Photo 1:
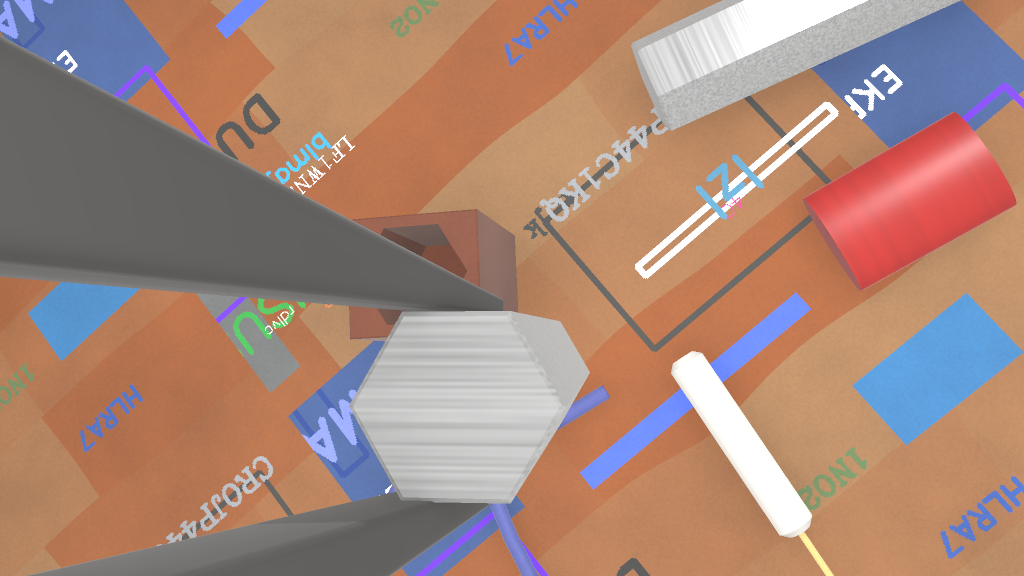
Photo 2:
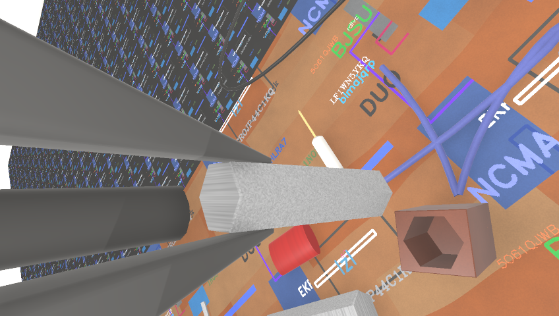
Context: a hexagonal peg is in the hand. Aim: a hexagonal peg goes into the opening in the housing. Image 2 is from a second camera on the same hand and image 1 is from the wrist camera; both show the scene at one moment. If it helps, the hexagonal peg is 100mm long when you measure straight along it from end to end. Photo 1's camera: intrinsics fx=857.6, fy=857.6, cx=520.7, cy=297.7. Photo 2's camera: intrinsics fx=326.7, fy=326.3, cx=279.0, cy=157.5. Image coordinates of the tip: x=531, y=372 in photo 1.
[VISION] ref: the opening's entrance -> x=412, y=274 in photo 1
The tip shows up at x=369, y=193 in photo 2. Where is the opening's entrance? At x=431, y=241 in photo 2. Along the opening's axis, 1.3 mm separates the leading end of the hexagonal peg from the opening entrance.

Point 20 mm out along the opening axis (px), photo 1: x=385, y=266
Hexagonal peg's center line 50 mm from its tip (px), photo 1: x=504, y=384
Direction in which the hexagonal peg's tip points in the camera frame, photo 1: [0.11, 0.04, 0.99]
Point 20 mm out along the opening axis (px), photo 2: x=416, y=248
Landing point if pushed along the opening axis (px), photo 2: x=370, y=193
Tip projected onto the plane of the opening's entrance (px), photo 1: x=532, y=372
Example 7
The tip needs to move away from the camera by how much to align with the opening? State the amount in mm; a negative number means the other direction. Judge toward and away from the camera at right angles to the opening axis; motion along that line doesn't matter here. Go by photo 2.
-24.5
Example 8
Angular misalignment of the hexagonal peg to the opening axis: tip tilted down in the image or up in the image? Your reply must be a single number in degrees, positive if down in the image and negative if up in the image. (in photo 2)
3
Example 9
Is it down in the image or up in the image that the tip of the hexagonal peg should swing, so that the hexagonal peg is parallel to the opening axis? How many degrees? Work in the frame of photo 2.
Up, 3°
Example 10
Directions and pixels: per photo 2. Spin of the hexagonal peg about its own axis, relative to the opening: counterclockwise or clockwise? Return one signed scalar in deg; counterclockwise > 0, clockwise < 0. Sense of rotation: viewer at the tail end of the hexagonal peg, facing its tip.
-3
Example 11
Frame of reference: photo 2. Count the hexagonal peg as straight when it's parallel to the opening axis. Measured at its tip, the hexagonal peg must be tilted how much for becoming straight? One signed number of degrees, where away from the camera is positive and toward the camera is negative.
+4°
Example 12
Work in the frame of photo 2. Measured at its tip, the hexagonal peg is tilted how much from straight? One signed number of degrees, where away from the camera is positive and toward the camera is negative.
-4°
